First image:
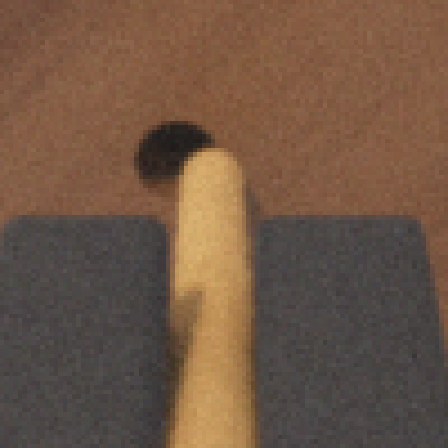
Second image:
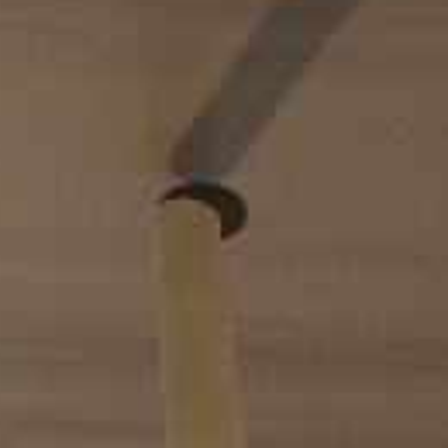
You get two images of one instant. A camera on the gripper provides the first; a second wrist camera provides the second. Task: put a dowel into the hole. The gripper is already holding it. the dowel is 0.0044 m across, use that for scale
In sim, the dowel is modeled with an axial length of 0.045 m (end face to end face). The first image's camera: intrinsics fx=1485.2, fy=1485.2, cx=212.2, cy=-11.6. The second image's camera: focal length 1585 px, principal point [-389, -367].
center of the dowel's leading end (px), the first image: [212, 179]
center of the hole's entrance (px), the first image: [177, 161]
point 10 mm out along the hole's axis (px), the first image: [176, 216]
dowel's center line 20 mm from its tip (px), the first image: [212, 281]
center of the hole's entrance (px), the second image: [201, 213]
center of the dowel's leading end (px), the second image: [185, 219]
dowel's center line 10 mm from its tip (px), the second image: [197, 352]
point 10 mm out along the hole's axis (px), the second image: [223, 336]
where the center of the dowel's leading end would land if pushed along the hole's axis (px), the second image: [181, 191]
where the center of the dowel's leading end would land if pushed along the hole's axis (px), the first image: [212, 167]

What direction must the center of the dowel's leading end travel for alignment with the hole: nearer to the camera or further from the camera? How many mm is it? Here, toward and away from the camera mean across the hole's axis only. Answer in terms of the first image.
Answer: 1 mm nearer

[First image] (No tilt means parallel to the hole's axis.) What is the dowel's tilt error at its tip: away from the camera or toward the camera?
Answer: The tip is off by 5° away from the camera.

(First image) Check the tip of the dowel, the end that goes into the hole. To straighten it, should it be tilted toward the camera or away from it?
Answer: Toward the camera

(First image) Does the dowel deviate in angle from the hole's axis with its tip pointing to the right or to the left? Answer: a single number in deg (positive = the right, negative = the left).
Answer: +1

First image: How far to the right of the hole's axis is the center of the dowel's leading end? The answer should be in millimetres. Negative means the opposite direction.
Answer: +3

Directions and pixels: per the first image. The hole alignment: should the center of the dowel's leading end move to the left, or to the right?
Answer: left

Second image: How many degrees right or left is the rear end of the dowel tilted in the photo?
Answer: 4° left.
